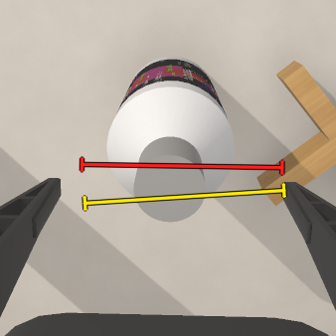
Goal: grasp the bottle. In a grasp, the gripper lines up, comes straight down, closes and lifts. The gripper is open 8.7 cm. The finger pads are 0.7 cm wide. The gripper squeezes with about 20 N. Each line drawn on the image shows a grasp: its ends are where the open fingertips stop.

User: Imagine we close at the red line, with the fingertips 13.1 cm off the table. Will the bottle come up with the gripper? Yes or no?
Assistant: Yes
